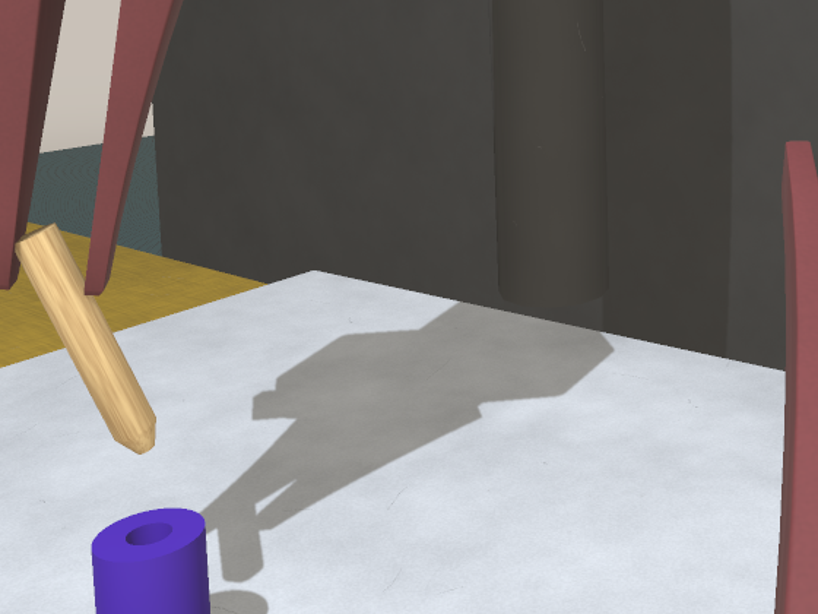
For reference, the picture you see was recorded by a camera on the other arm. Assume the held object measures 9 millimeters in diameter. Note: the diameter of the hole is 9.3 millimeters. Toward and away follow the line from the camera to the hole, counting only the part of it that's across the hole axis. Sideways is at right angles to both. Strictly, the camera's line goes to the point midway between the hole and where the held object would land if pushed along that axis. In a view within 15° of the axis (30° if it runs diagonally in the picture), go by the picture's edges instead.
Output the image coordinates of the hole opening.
[149, 533]
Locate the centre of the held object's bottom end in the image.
[146, 449]
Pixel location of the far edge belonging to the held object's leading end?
[146, 446]
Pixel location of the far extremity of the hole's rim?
[148, 524]
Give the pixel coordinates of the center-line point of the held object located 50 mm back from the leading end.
[40, 246]
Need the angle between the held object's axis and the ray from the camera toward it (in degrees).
72.0°
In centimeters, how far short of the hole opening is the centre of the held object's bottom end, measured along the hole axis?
1.7 cm
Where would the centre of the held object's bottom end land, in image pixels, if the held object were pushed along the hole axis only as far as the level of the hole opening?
[151, 524]
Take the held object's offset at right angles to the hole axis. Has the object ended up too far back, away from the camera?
Yes
